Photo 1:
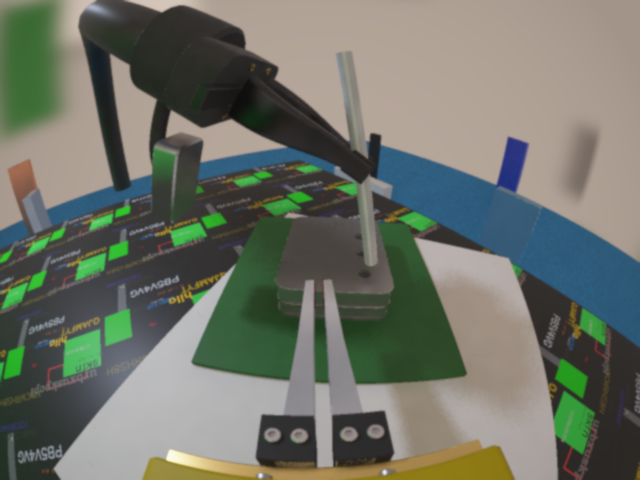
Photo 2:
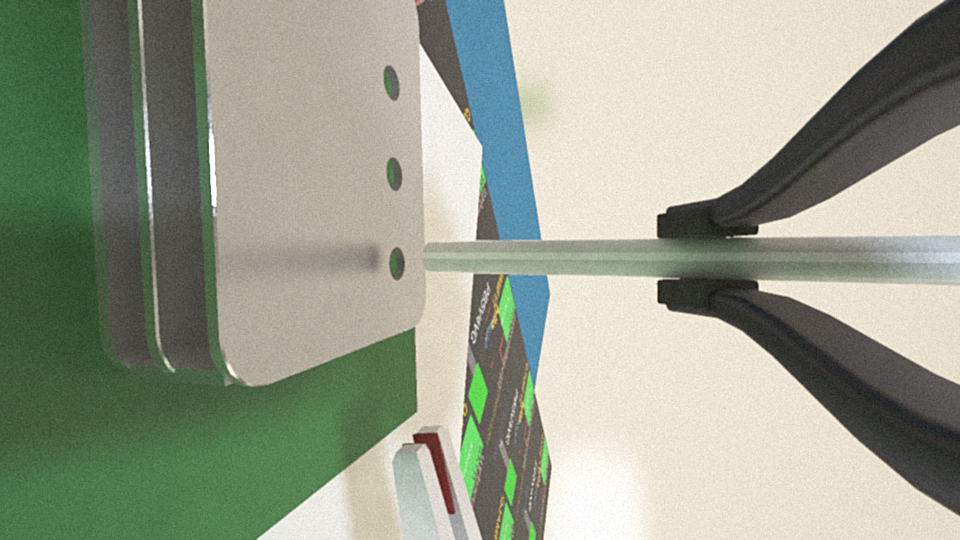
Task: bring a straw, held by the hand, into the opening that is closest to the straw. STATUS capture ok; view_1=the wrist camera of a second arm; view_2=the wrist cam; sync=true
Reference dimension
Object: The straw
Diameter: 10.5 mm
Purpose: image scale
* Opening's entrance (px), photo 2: x=397, y=263
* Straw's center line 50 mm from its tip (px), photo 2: x=574, y=257
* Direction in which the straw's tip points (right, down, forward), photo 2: [-0.87, -0.02, 0.50]
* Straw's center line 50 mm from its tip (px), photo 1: x=365, y=207
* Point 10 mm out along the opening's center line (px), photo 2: x=424, y=263
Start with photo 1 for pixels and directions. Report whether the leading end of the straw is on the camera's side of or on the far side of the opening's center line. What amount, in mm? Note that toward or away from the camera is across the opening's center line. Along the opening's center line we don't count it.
Far side, 2.9 mm
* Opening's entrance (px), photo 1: x=364, y=273
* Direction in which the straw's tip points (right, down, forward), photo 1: [0.17, 0.84, 0.52]
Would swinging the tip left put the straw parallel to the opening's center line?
Yes
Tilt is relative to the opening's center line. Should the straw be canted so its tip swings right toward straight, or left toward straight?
Left
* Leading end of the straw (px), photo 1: x=371, y=262
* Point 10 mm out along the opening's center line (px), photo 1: x=366, y=264
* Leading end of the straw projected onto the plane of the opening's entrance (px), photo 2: x=402, y=257
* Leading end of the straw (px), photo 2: x=431, y=256
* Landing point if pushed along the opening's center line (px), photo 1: x=369, y=272
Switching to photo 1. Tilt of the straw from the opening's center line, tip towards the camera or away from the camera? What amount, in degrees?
Away, 3°
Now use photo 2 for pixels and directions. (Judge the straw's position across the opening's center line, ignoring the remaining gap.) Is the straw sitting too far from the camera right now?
Yes
